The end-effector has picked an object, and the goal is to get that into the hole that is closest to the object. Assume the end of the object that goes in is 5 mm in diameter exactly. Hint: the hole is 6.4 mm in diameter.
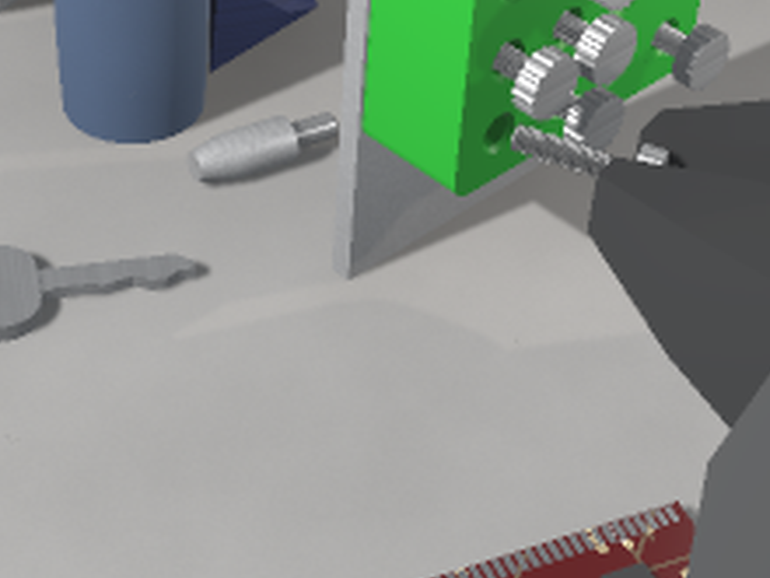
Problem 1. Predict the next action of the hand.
Tilt the object's back end 13° down in the image and 20° towards the camera, pivoting on its leading end. Move the object 0.10 cm down in the image. Then push it straight in.
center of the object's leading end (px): (515, 136)
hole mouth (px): (498, 133)
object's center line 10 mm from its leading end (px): (569, 155)
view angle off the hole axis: 60°
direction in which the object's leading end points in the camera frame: [-0.92, -0.32, 0.23]
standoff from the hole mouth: 0.30 cm
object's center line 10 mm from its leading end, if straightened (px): (558, 163)
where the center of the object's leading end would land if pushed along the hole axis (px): (502, 128)
